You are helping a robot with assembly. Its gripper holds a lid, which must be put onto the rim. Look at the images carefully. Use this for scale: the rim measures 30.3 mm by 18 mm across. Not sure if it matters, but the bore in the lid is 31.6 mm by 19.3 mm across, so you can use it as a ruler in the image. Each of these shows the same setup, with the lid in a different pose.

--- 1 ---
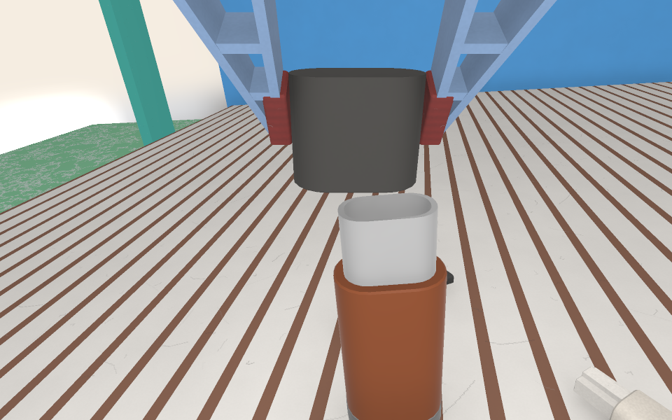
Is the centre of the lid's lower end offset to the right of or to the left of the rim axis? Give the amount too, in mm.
Left, 9.1 mm
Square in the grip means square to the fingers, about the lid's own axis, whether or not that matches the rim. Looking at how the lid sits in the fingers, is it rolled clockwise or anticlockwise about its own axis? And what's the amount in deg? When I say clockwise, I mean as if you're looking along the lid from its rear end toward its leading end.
0°
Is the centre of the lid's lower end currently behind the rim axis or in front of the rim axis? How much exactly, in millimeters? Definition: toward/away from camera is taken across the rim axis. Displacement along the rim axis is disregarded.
In front, 4.8 mm
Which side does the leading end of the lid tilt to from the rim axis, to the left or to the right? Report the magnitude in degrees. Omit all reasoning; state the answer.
Left, 5°
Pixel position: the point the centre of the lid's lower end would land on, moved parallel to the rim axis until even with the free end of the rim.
(357,214)
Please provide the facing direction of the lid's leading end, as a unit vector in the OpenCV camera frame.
[0.00, 0.90, 0.44]

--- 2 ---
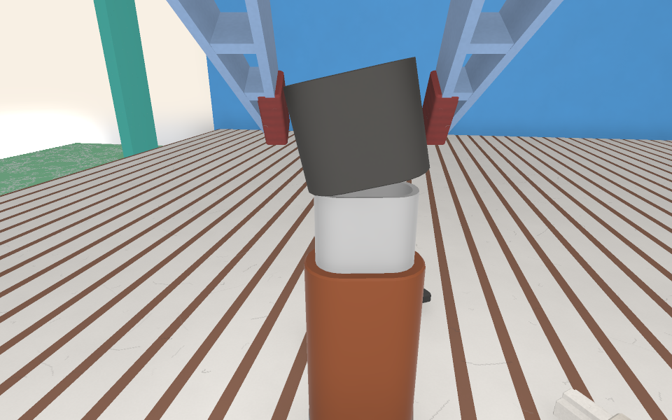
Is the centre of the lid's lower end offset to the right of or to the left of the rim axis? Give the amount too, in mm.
Right, 0.4 mm
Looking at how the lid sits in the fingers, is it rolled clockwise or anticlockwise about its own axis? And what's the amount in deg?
0°
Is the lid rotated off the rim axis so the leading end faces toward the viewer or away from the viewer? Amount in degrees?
Away, 1°
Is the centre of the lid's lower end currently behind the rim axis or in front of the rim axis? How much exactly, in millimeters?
In front, 2.0 mm
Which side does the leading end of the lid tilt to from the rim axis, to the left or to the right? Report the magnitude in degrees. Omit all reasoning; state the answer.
Right, 12°
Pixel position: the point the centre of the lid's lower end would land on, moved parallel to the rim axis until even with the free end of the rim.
(367,190)
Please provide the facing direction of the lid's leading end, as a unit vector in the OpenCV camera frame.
[0.21, 0.92, 0.34]

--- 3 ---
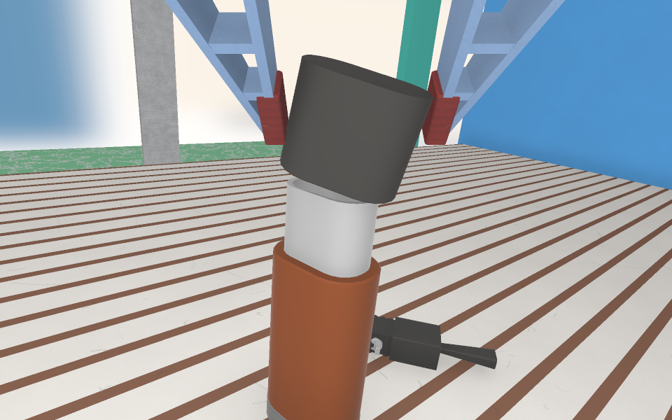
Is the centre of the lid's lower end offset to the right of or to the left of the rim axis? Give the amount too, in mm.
Right, 1.6 mm
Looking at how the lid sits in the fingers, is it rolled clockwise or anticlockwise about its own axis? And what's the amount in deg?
Clockwise, 16°
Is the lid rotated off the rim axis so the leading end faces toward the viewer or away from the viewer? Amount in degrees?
Away, 9°
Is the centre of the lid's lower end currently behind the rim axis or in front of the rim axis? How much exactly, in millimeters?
In front, 5.5 mm
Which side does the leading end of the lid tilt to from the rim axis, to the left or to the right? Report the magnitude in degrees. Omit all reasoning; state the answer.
Left, 10°
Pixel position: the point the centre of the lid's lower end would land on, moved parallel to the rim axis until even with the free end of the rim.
(336,194)
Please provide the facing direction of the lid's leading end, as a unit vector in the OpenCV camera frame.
[-0.26, 0.85, 0.47]

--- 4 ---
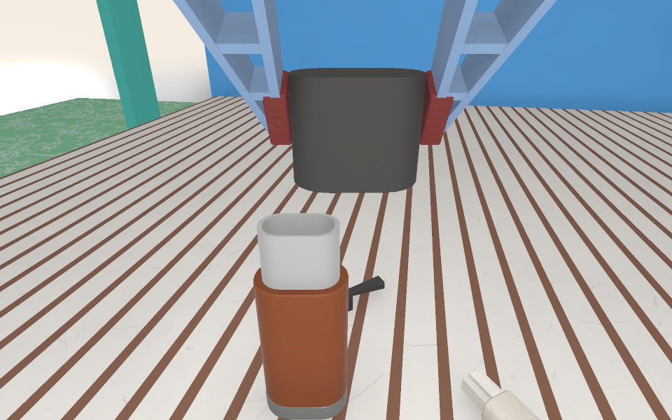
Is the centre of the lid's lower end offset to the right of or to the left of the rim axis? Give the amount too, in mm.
Right, 18.2 mm
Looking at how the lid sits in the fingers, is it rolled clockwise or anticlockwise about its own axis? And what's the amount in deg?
Anticlockwise, 1°
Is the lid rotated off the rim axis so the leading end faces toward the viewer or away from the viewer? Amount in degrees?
Toward, 1°
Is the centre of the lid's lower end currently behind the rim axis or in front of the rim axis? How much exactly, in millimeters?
In front, 22.6 mm
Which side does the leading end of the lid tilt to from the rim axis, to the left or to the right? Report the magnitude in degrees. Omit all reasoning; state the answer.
0°
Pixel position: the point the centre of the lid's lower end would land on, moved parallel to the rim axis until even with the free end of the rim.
(352,257)
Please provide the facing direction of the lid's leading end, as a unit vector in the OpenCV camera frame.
[0.00, 0.90, 0.44]

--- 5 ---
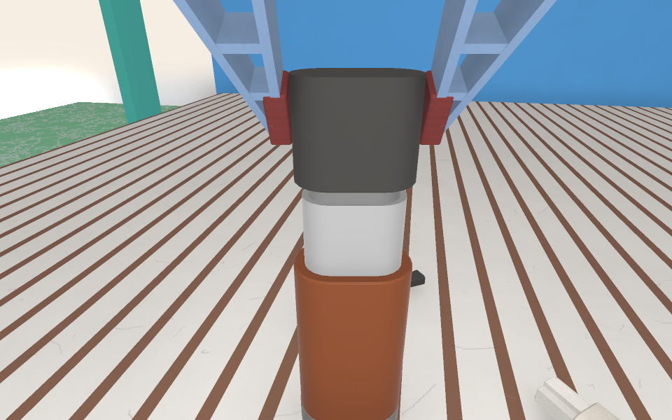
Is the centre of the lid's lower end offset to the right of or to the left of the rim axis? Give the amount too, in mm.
0.0 mm
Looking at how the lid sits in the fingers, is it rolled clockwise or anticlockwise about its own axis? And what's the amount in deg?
0°
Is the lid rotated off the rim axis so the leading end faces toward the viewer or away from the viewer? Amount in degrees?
0°
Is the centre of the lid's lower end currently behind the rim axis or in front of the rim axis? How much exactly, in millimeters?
0.0 mm
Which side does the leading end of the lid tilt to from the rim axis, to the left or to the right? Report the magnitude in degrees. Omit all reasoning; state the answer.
0°
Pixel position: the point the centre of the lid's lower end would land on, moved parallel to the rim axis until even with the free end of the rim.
(354,192)
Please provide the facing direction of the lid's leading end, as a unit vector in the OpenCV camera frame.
[0.00, 0.90, 0.44]

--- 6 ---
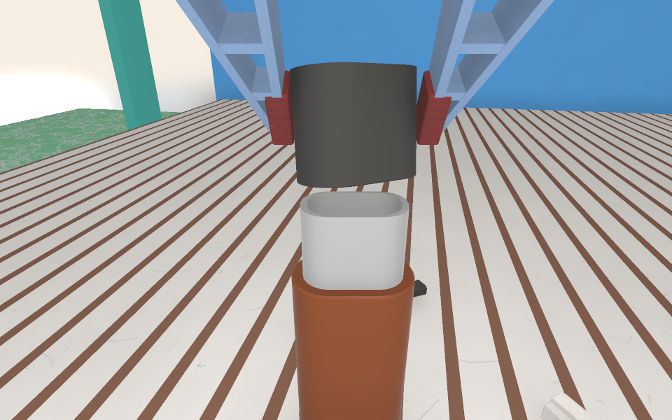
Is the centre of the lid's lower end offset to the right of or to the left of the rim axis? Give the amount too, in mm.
Right, 0.8 mm
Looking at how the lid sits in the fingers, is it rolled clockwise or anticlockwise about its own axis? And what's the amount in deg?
Anticlockwise, 31°
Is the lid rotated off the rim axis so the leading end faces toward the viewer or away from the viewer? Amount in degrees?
Toward, 11°
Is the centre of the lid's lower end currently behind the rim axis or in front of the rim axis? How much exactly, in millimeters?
Behind, 2.4 mm
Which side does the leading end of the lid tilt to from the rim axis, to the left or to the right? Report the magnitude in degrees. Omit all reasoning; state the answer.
Right, 3°
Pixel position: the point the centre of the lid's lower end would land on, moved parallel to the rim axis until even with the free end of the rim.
(357,200)
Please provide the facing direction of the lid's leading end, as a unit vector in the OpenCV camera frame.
[0.04, 0.97, 0.23]

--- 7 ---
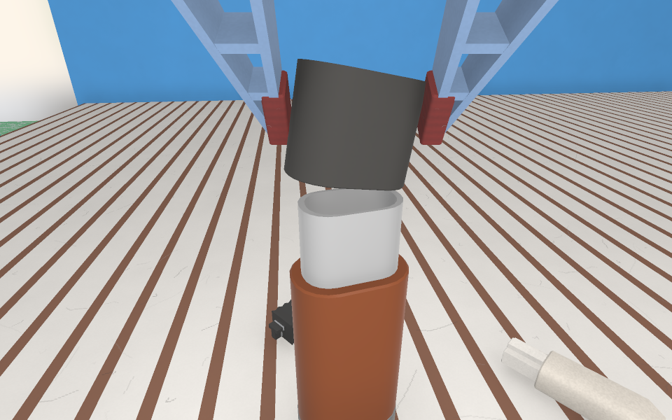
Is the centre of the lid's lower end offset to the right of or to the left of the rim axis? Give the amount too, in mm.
Left, 1.8 mm
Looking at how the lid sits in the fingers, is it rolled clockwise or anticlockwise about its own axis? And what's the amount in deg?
Anticlockwise, 23°
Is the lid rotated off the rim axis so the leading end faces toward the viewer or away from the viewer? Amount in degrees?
Toward, 8°
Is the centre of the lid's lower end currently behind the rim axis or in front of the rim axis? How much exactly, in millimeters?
Behind, 1.1 mm
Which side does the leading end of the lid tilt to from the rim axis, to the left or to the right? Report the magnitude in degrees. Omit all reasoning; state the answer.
Left, 9°
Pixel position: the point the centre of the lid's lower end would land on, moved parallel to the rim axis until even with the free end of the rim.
(344,197)
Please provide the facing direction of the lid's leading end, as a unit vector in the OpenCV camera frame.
[-0.16, 0.93, 0.32]

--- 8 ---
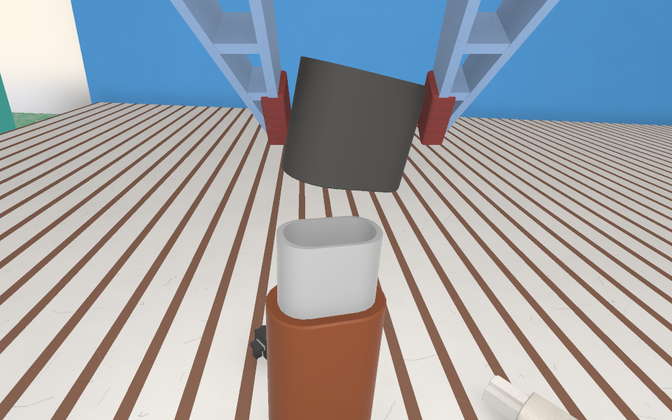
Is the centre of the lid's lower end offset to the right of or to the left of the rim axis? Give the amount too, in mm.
Right, 2.3 mm
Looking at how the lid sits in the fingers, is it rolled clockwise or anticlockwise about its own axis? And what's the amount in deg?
Anticlockwise, 27°
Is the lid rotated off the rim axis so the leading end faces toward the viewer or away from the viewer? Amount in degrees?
Toward, 5°
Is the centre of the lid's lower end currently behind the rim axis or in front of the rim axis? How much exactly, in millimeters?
Behind, 5.4 mm
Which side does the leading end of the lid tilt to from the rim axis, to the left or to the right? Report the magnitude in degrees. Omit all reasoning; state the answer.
Left, 9°
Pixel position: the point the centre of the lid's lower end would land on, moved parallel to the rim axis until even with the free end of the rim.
(338,223)
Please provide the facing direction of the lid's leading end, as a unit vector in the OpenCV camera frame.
[-0.22, 0.92, 0.33]
